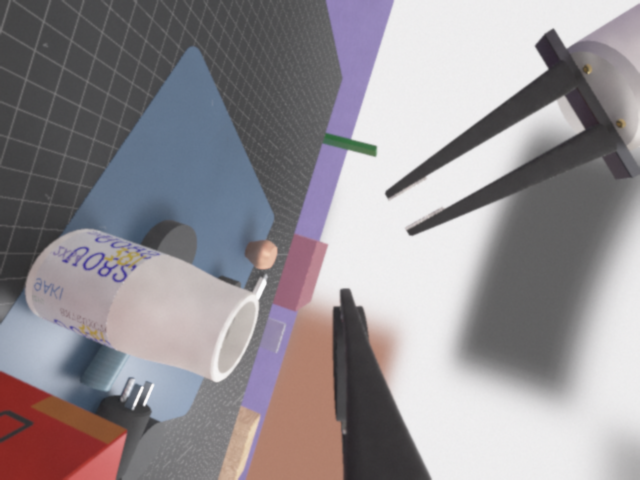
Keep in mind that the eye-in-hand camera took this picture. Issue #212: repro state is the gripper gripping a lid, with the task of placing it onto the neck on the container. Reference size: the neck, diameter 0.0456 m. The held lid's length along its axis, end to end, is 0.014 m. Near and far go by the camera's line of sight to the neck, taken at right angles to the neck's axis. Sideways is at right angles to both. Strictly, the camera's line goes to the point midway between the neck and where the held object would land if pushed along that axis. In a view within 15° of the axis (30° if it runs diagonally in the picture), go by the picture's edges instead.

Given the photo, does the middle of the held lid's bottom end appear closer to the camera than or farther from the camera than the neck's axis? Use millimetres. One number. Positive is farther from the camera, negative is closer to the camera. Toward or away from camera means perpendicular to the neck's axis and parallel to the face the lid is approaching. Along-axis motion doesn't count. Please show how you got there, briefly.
Leading end at (334, 360), neck at (238, 336)
Gap along the axis ≈ 49.9 mm
Pushed straight on, it lands at (237, 324)
Its miss has a component of 5.3 px closer to the camera
Scale that way ≈ 0.64 px/mm
Offset = 5.3 / 0.64 = 8.3 mm
So: -8.3
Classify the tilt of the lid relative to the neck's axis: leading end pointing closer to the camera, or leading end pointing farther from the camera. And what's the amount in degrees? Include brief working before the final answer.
If it were straight, the lid would be seen about 88° from end-on
It's seen about 92° from end-on
Its rear end leans 92 - 88 = 4° farther from the camera, so its leading end points closer to the camera
So: Closer, 4°
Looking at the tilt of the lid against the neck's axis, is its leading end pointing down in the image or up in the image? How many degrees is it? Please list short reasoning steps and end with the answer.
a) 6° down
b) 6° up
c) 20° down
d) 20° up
Leading end at (334, 360)
10 mm back along its center line: (355, 360)
If it were straight, that would be at (355, 368)
The difference has a component of 8.0 px up in the image
At about 2.28 px/mm, that's 8.0 / 2.28 = 3.5 mm
Its rear end leans asin(3.5 / 10) = 20° that way, so its leading end points down in the image
So: c
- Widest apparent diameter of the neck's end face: 92 px
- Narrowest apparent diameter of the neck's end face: 27 px
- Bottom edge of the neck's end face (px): (219, 380)
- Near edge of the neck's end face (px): (223, 331)
